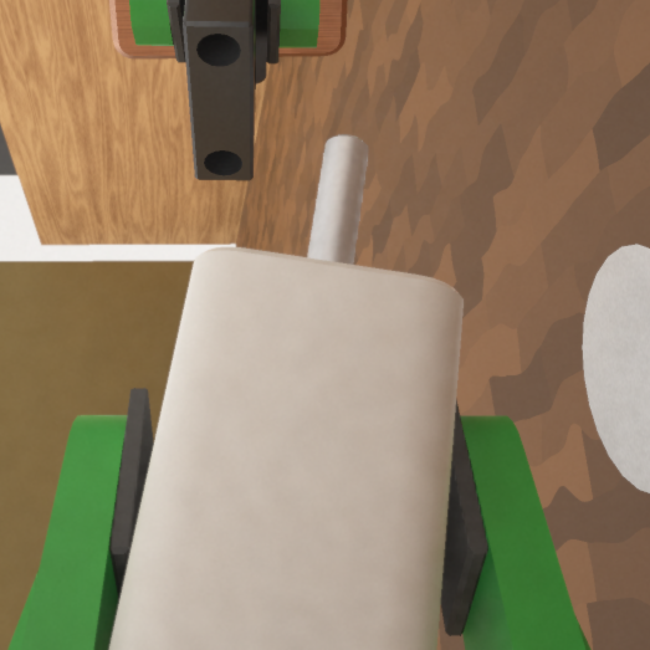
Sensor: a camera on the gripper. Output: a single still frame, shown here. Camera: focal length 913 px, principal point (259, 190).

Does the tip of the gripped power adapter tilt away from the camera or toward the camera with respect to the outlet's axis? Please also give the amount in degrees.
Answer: Toward, 13°
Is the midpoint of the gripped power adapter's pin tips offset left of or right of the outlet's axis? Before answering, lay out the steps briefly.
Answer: Tip at (341, 185), outlet at (221, 110)
Gap along the axis ≈ 11.4 mm
Pushed straight in, it lands at (337, 110)
Its miss has a component of 116.6 px right
Scale that way ≈ 8.5 px/mm
Offset = 116.6 / 8.5 = 13.7 mm
Final answer: Right
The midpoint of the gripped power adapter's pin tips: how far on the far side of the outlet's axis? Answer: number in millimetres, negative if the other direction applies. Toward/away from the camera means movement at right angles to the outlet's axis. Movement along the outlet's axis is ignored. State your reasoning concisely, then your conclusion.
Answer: Tip at (341, 185), outlet at (221, 110)
Gap along the axis ≈ 11.4 mm
Pushed straight in, it lands at (337, 110)
Its miss has a component of 0.3 px toward the camera
Scale that way ≈ 5.92 px/mm
Offset = 0.3 / 5.92 = 0.1 mm
Final answer: -0.1
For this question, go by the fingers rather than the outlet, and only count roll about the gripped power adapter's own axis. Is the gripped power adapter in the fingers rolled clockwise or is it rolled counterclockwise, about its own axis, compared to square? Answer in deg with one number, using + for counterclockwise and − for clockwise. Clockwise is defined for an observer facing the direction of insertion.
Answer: 1
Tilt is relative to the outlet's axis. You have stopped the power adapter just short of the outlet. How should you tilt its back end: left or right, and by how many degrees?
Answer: Right, 9°
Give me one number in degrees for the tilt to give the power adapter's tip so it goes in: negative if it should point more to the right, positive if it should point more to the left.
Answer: +9°
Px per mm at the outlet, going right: 8.5
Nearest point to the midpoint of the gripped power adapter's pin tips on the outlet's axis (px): (216, 185)
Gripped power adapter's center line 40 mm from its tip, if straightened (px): (361, 562)
